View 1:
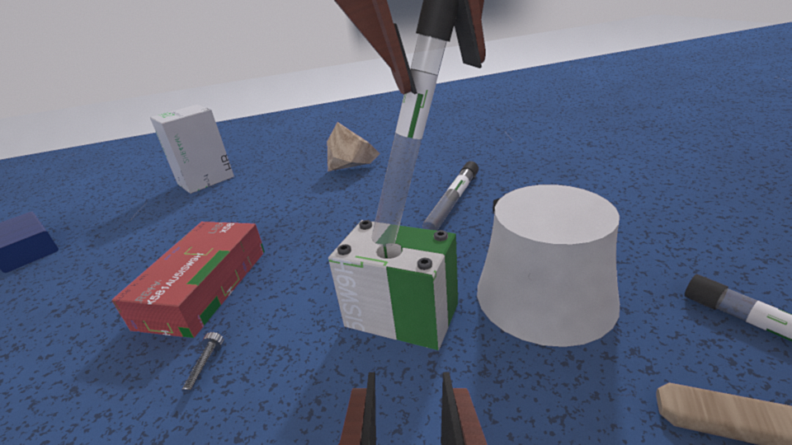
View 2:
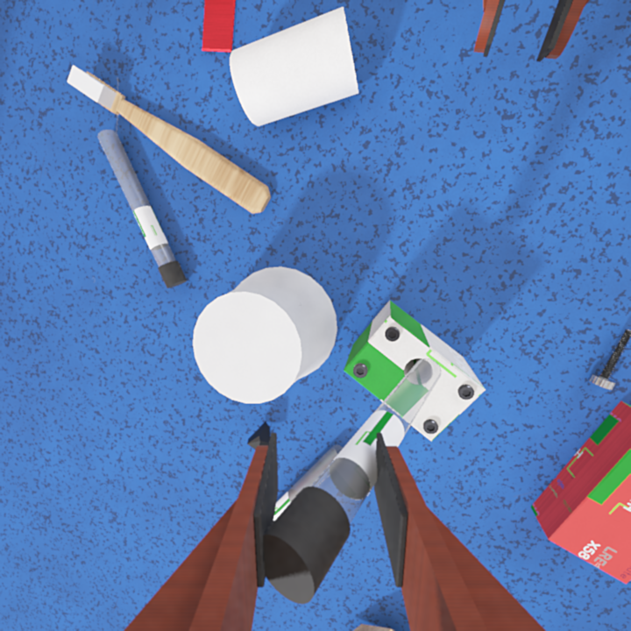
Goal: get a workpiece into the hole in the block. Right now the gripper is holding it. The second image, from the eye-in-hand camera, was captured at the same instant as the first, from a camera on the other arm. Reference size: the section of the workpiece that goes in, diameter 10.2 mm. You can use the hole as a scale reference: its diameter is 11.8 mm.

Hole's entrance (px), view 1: x=389, y=250
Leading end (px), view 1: x=382, y=241
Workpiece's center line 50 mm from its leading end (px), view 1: x=411, y=124
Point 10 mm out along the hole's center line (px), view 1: x=386, y=231
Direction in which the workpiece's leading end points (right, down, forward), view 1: [-0.23, 0.89, 0.39]
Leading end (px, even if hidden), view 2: x=428, y=369
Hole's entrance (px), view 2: x=418, y=371
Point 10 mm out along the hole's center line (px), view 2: x=420, y=380
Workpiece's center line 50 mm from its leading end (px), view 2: x=380, y=434
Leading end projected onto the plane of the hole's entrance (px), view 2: x=426, y=362
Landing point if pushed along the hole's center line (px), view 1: x=385, y=257
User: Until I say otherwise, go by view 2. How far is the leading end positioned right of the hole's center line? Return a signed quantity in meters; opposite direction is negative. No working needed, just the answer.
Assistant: 0.0040
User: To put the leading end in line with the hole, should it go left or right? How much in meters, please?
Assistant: Left, 0.0040 m
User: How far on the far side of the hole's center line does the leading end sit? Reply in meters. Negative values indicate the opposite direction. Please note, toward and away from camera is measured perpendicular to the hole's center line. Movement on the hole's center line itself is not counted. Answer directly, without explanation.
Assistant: -0.0031
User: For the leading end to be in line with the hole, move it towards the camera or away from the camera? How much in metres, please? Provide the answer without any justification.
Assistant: Away, 0.0031 m
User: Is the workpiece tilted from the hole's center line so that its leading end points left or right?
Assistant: Right
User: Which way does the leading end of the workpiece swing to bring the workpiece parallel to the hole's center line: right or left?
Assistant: Left
